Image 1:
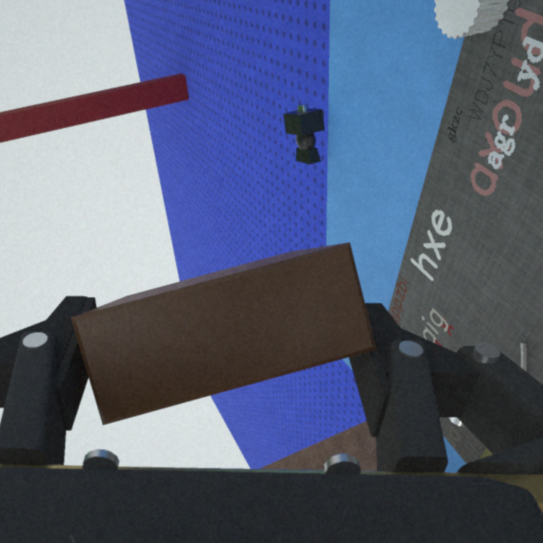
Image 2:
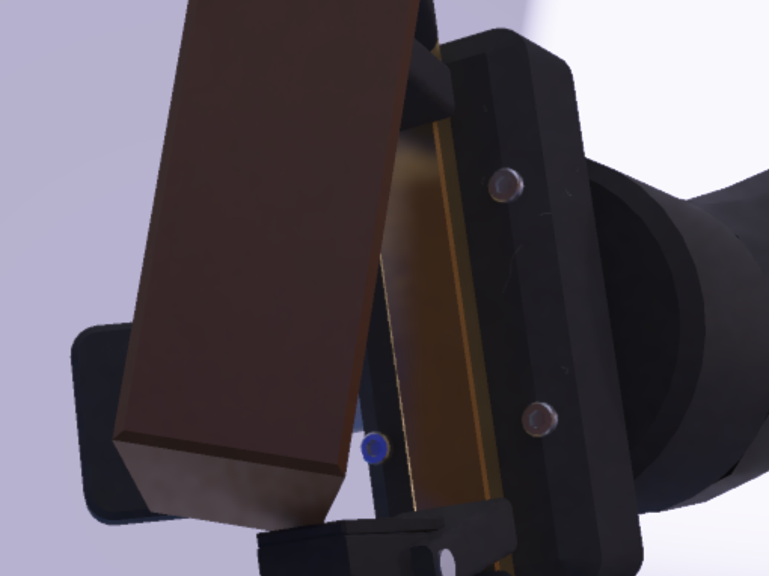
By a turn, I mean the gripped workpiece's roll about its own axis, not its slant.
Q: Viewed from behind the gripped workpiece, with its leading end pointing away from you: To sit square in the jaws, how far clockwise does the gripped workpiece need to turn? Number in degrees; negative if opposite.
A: 16
